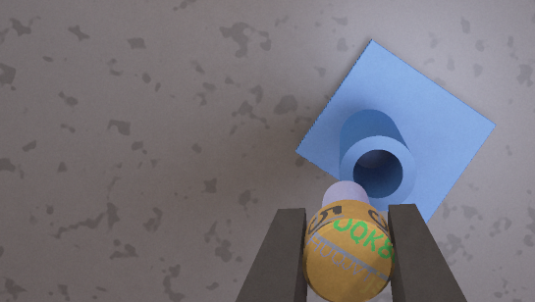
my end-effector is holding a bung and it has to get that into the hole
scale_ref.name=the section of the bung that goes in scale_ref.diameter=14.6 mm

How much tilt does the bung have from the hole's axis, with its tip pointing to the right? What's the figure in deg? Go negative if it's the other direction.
0
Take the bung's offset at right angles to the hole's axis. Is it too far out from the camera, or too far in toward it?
Too far out from the camera, 2.7 mm.
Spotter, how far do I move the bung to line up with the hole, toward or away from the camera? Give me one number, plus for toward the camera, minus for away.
+2.7 mm
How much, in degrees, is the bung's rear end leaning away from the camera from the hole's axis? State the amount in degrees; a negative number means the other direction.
+3
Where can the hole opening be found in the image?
[378, 174]
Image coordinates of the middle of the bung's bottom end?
[345, 202]
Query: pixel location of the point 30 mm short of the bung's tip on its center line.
[348, 256]
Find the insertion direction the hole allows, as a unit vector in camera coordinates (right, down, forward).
[-0.05, -0.10, 0.99]
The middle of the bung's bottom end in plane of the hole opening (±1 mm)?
No
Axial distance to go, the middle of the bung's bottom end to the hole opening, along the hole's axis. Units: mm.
13.0 mm
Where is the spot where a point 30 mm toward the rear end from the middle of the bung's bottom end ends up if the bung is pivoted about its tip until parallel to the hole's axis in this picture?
[346, 250]
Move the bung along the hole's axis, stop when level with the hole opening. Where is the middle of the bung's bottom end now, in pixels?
[345, 187]
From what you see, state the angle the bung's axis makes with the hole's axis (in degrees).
3°
